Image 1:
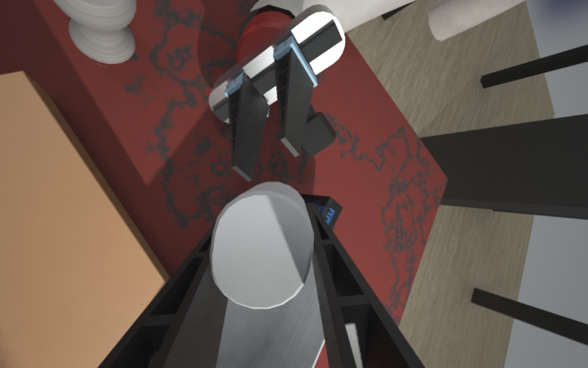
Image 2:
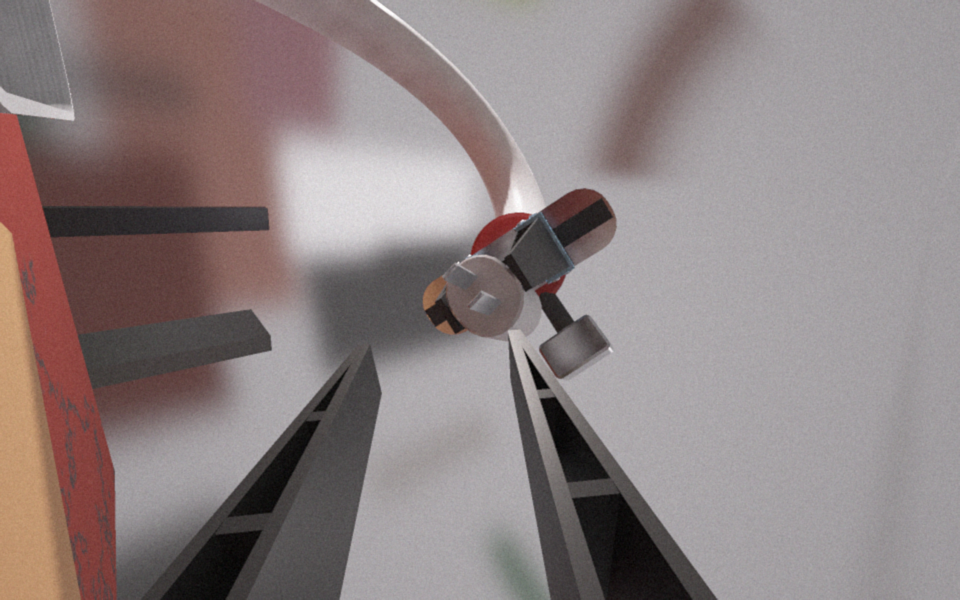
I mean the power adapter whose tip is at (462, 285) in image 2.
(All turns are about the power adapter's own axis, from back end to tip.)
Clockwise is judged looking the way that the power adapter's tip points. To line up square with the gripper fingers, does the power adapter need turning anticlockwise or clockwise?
anticlockwise

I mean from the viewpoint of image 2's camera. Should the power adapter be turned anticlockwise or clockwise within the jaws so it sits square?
clockwise

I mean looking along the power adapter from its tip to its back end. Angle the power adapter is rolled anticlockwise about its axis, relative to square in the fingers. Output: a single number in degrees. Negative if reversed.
15
